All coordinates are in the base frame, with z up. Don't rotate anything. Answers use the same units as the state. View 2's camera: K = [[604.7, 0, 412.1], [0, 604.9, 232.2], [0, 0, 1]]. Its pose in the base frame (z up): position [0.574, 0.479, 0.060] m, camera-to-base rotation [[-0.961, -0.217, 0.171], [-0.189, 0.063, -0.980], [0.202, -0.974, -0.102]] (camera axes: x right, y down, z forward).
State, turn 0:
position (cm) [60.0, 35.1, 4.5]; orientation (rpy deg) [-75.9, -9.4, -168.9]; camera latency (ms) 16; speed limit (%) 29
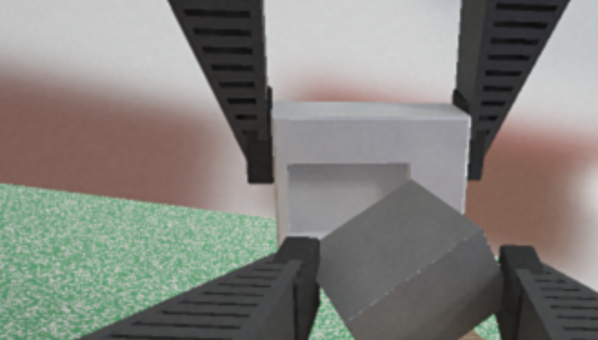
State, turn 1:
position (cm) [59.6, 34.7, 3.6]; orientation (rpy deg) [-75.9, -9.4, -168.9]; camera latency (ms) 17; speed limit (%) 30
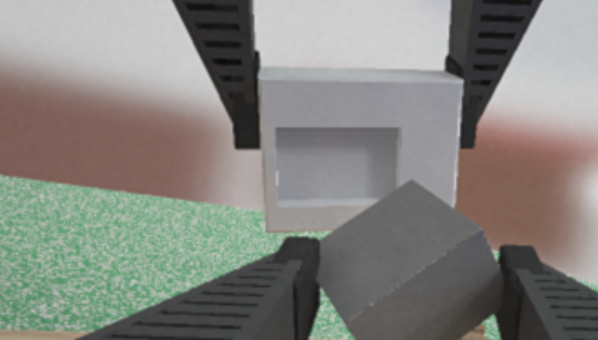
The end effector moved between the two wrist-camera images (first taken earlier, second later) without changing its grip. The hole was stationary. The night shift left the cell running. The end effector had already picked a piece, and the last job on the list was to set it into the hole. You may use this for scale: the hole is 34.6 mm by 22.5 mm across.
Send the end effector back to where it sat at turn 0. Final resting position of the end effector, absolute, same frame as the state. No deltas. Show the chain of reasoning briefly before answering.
Now at [59.6, 34.7, 3.6]
Move by [0.4, 0.4, 0.9]
x: 59.6 + 0.4 = 60.0
y: 34.7 + 0.4 = 35.1
z: 3.6 + 0.9 = 4.5
Final answer: [60.0, 35.1, 4.5]

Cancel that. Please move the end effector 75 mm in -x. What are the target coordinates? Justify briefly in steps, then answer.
Now at [59.6, 34.7, 3.6]
Move by [-7.5, 0.0, 0.0]
x: 59.6 - 7.5 = 52.1
y: 34.7 + 0.0 = 34.7
z: 3.6 + 0.0 = 3.6
Final answer: [52.1, 34.7, 3.6]

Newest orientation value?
[-75.9, -9.4, -168.9]
